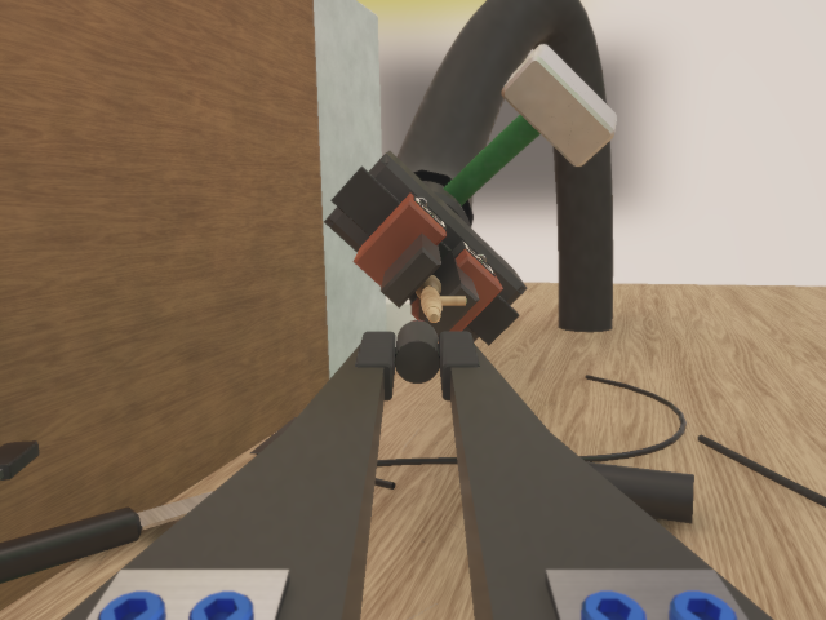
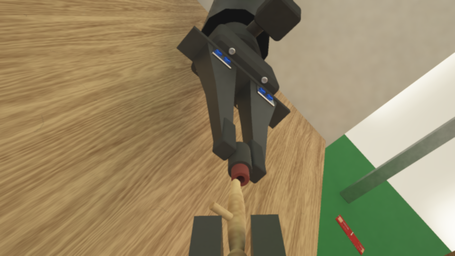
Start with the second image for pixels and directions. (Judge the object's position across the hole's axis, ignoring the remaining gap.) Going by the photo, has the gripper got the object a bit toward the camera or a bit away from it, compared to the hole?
A bit toward the camera, 4.8 mm.
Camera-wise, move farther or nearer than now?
Farther
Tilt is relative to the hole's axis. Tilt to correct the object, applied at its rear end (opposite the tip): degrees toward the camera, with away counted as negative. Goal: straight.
2°
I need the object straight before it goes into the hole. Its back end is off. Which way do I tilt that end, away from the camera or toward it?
Toward the camera.
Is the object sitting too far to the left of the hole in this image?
Yes
